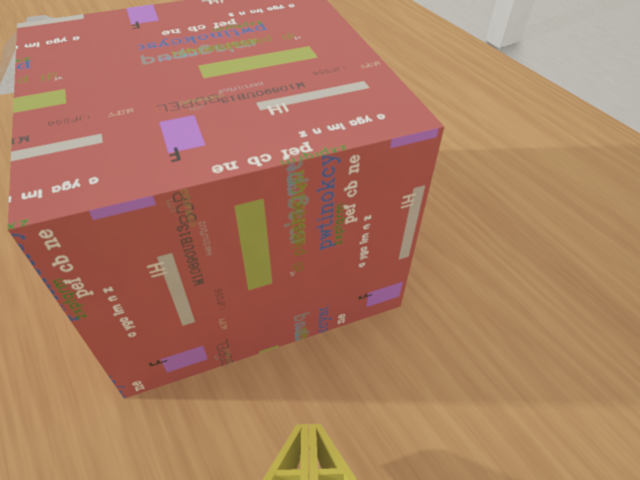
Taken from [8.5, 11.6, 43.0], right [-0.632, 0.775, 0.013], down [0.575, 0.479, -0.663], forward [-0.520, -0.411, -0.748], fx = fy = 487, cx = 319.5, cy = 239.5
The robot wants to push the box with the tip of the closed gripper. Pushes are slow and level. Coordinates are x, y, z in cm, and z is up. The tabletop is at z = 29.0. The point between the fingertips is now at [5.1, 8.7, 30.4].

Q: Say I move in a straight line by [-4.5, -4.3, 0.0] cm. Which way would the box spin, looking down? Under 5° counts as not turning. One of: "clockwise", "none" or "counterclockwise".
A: counterclockwise

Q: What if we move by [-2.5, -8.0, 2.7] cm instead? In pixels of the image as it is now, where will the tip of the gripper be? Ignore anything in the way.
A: [160, 175]

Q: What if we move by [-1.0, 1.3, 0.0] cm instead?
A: [374, 438]
